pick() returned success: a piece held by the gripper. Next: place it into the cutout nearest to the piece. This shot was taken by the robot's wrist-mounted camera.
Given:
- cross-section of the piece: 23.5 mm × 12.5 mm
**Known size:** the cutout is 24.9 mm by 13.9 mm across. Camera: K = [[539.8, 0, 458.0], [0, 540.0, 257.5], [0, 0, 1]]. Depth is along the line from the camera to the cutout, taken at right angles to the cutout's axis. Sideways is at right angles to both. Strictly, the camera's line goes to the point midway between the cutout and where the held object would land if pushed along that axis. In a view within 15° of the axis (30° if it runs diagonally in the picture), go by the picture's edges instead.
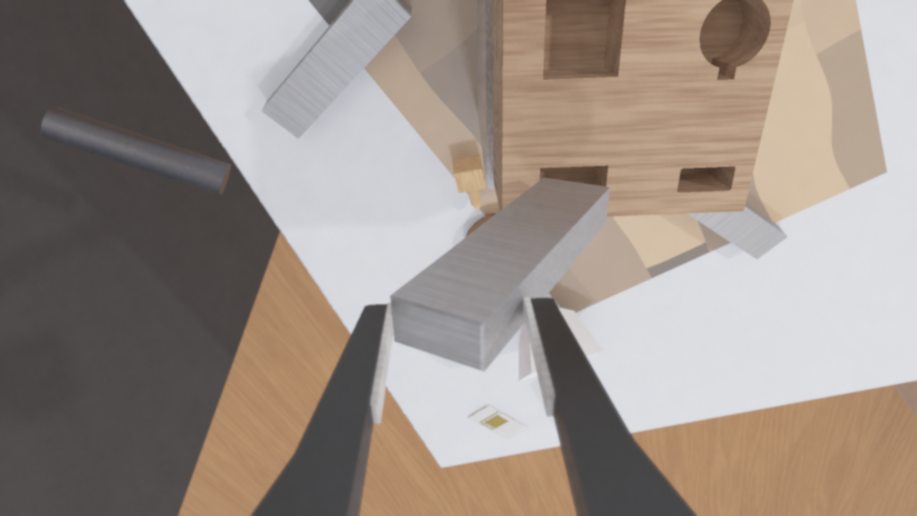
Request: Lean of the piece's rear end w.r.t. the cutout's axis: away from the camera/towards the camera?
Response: towards
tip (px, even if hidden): x=575, y=198
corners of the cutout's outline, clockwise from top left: x=540, y=168, x=608, y=165, x=604, y=200, x=538, y=203
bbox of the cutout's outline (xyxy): [538, 165, 608, 203]
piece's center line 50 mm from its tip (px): x=515, y=256
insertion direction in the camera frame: [-0.02, -0.47, 0.88]
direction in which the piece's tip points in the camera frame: [0.50, -0.40, 0.77]
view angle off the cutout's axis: 24°
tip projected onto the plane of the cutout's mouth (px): x=567, y=185
